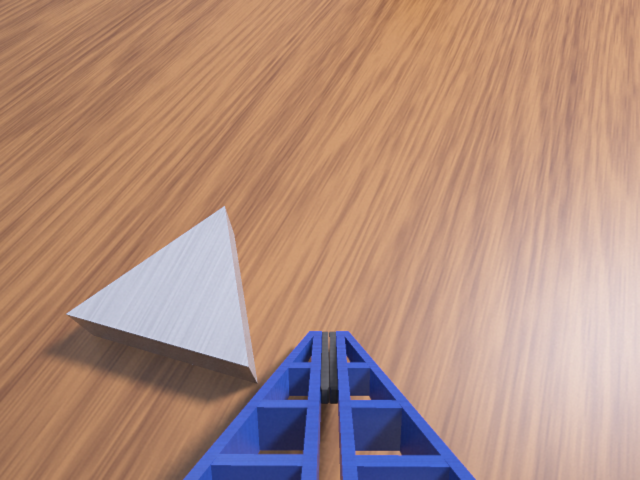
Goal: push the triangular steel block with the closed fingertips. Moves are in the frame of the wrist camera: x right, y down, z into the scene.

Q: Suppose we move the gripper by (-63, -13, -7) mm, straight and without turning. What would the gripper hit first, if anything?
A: The triangular steel block

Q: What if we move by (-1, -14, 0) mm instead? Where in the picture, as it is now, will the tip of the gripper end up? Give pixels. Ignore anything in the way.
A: (324, 298)

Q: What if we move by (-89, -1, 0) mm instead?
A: (83, 336)
